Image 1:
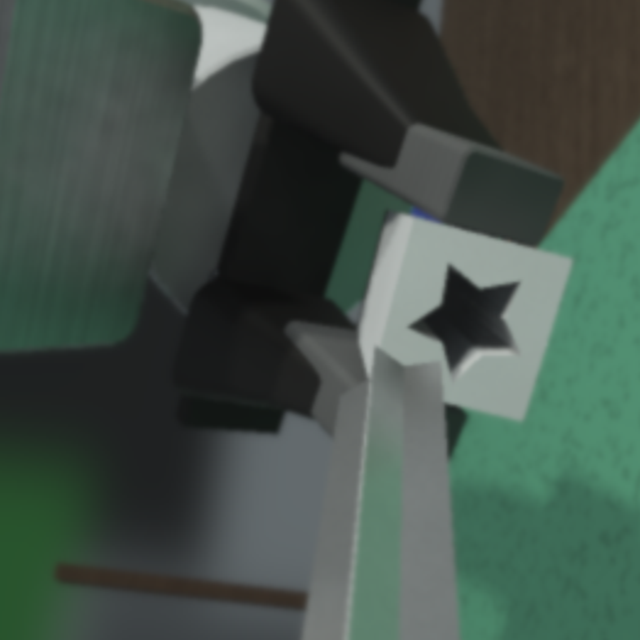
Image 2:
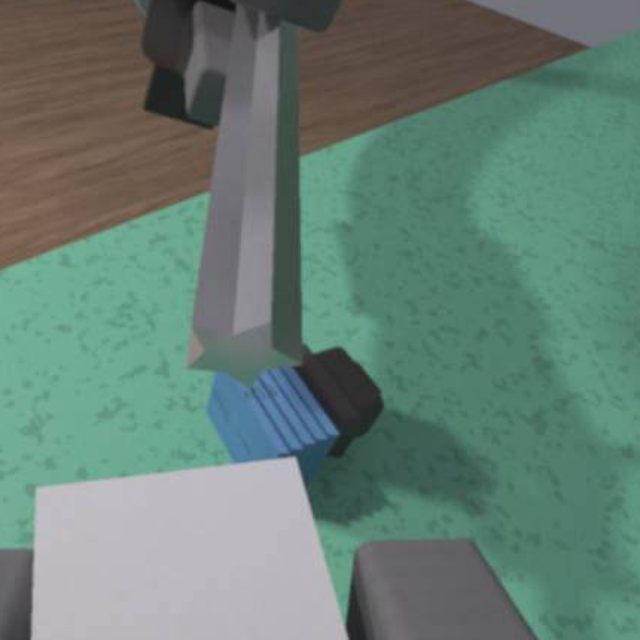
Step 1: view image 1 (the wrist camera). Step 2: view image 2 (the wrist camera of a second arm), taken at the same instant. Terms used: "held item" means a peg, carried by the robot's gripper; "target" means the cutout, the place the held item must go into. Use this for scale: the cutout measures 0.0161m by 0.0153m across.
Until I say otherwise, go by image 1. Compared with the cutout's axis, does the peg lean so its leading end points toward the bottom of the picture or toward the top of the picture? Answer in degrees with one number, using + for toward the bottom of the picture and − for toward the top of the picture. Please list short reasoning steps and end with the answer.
Leading end at (396, 393)
30 mm back along its center line: (390, 544)
If it were straight, that would be at (425, 470)
The difference has a component of 77.8 px toward the bottom of the picture
At about 10.77 px/mm, that's 77.8 / 10.77 = 7.2 mm
Its rear end leans asin(7.2 / 30) = 14° that way, so its leading end points toward the top of the picture
Answer: -14

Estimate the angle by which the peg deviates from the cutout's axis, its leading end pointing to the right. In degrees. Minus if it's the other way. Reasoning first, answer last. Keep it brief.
Leading end at (396, 393)
30 mm back along its center line: (390, 544)
If it were straight, that would be at (425, 470)
The difference has a component of 31.7 px to the left
At about 11.35 px/mm, that's 31.7 / 11.35 = 2.8 mm
Its rear end leans asin(2.8 / 30) = 5° that way, so its leading end points to the right
Answer: 5

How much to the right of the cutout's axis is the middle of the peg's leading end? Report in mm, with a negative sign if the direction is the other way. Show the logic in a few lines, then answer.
Leading end at (396, 393), cutout at (470, 322)
Gap along the axis ≈ 12.7 mm
Pushed straight in, it lands at (388, 372)
Its miss has a component of 80.6 px to the left
Scale that way ≈ 7.52 px/mm
Offset = 80.6 / 7.52 = 10.7 mm
Answer: -10.7

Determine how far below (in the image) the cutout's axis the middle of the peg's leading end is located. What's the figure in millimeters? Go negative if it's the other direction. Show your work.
Leading end at (396, 393), cutout at (470, 322)
Gap along the axis ≈ 12.7 mm
Pushed straight in, it lands at (388, 372)
Its miss has a component of 49.0 px toward the bottom of the picture
Scale that way ≈ 7.5 px/mm
Offset = 49.0 / 7.5 = 6.5 mm
Answer: 6.5

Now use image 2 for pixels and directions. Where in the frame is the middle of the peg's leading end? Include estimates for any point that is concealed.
(239, 355)

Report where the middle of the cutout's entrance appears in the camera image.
(167, 516)

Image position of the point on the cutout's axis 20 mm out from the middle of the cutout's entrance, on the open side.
(148, 356)

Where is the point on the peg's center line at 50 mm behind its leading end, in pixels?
(257, 101)

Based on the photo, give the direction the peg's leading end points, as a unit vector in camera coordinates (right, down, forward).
[-0.11, 0.79, -0.60]

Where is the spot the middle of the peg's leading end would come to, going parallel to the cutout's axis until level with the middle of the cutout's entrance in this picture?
(267, 469)

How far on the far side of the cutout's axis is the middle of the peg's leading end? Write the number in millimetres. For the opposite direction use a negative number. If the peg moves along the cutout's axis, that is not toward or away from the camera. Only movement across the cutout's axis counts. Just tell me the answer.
-7.2

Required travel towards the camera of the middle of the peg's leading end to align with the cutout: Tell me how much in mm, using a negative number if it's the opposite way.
-7.2
